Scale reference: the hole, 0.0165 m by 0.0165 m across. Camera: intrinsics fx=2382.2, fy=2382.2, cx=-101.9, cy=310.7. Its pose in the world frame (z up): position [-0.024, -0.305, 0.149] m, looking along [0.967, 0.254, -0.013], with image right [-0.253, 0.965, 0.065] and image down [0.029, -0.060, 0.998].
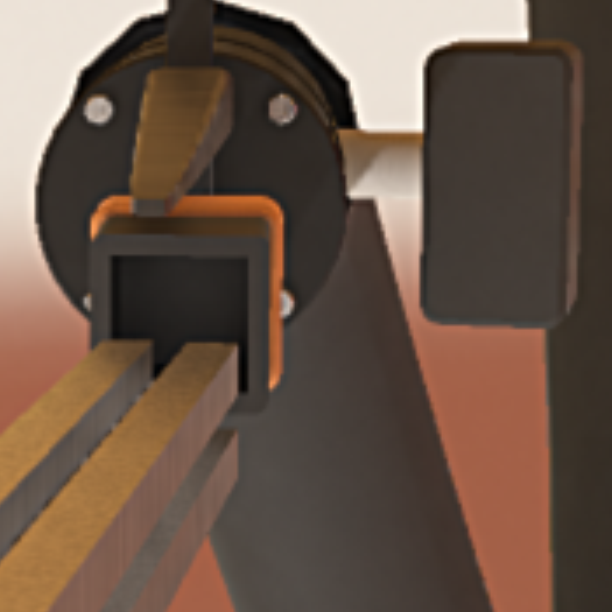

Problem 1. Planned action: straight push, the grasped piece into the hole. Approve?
No. Tilt the grasped piece's back end 5° right, pivoting on its tip. Shift the grasped piece 6.0 mm up in the image. Then slide it straight in.
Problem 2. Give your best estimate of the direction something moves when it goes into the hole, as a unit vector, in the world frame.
[0.90, 0.41, -0.15]
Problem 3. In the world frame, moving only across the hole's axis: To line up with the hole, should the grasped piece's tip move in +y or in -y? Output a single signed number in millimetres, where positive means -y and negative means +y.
0.0
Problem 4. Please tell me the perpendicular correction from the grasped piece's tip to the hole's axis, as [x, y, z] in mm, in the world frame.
[-1.0, 0.0, -5.9]
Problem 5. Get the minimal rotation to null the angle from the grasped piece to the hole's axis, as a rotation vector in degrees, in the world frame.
[-1, 0, -5]
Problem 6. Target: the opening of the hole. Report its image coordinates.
(178, 324)
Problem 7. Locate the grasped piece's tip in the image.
(169, 409)
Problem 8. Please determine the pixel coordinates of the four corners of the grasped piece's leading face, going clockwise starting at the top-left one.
(102, 340), (238, 344), (237, 478), (102, 472)
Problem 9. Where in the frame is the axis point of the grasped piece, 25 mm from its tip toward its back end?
(135, 453)
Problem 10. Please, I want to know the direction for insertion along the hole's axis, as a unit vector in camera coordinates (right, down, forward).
[0.16, -0.15, 0.98]
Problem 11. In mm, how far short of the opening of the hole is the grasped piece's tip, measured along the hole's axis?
Hard to tell when looking along the axis: roughly 0 to 26 mm. A look from the side would help.
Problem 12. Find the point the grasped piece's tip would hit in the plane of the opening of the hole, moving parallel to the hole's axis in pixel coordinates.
(178, 373)
